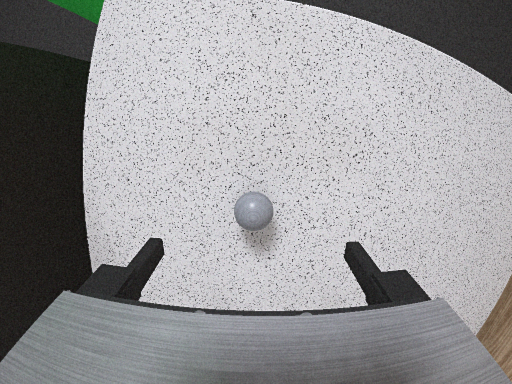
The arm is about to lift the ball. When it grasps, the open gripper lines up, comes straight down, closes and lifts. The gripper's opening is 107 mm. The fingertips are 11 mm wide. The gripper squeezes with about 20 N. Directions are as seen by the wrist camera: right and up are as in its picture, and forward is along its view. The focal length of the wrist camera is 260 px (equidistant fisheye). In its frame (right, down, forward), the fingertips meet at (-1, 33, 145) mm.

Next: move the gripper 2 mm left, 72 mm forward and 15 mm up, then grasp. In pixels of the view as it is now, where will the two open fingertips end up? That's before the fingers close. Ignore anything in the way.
(190, 212) and (315, 214)

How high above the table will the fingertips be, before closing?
18 mm

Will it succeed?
Yes.

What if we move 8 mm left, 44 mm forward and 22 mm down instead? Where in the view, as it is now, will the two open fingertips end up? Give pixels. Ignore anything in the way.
(175, 262) and (314, 266)

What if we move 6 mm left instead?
(154, 246) and (335, 250)
